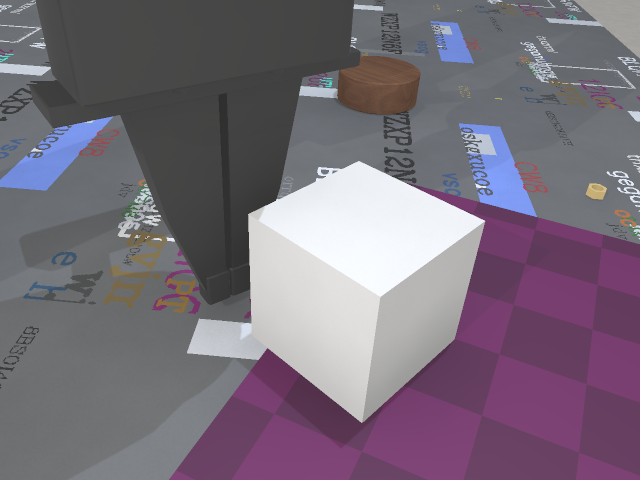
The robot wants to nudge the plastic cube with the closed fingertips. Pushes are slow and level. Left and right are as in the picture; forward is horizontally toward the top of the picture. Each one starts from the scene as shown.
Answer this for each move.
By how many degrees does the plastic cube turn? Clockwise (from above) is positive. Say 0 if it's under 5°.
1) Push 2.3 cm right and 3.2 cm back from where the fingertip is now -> -14
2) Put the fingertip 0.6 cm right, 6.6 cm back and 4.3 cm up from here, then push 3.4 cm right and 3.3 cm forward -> 0
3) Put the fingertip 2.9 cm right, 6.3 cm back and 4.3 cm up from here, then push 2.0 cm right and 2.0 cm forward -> -14
